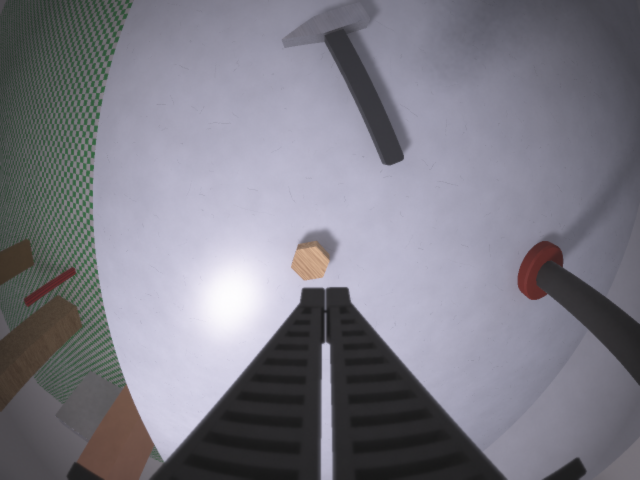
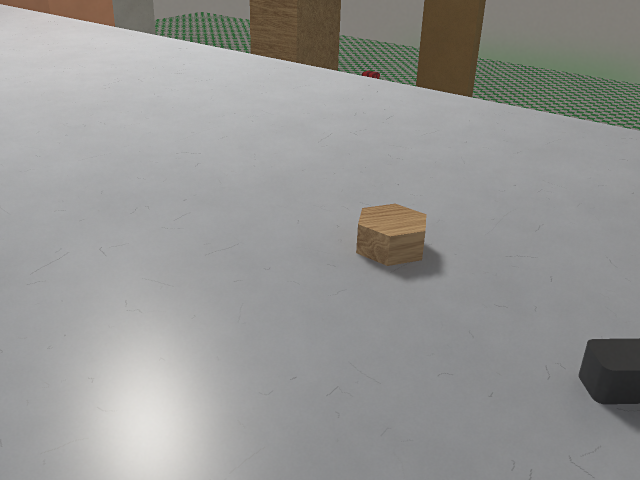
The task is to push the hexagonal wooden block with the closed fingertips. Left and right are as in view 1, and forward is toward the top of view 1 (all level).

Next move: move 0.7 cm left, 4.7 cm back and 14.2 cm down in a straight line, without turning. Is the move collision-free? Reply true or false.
true
